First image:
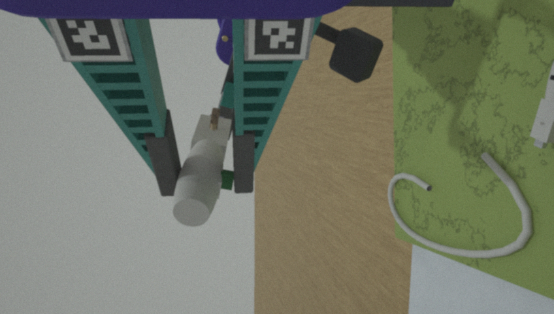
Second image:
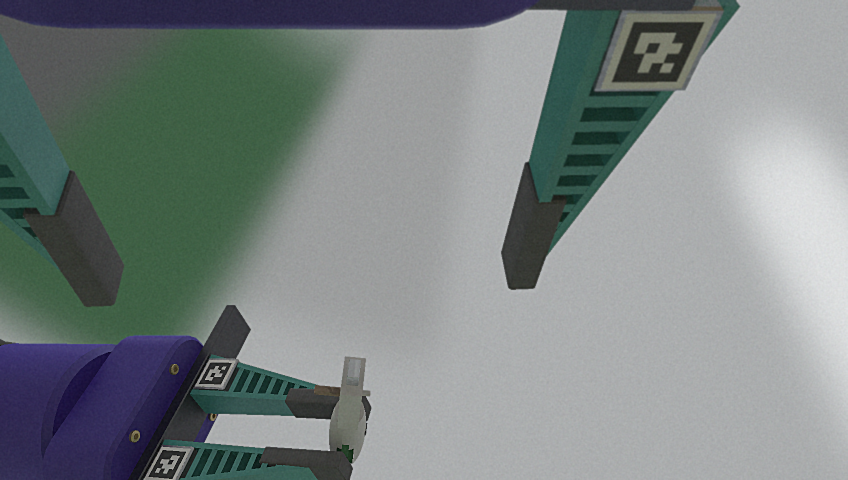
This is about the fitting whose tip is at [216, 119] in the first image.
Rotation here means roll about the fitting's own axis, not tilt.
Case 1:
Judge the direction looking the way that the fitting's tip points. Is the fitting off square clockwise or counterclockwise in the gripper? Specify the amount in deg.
10.7° clockwise
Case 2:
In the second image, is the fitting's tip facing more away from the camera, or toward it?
toward
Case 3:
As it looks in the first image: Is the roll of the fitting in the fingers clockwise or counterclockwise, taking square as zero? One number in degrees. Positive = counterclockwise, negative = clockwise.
-10.7
